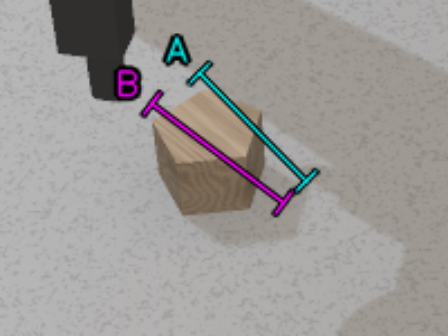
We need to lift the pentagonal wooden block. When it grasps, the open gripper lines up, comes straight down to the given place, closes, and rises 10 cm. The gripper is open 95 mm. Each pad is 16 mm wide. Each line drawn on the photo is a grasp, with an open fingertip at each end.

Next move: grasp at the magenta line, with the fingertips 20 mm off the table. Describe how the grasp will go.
It's held firmly, and lifts cleanly.
